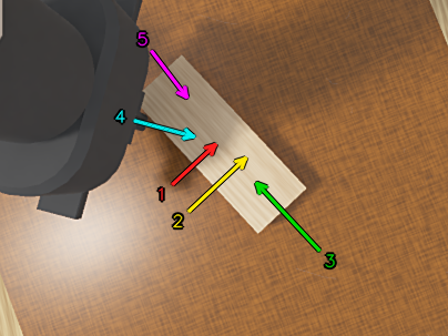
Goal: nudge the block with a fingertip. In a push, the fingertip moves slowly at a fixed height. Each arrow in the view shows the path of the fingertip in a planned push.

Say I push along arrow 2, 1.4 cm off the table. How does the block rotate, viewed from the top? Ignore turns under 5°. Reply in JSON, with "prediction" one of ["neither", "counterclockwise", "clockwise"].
{"prediction": "counterclockwise"}
